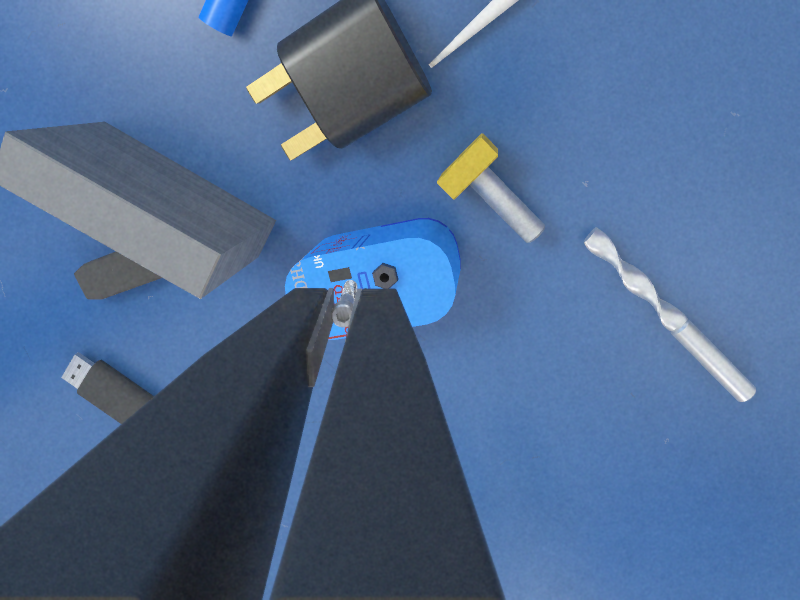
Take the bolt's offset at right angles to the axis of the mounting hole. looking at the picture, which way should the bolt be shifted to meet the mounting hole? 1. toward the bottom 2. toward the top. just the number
1
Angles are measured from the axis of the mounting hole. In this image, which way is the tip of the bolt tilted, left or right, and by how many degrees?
Left, 8 degrees
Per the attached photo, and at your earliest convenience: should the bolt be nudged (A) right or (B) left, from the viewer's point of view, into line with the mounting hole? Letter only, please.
B
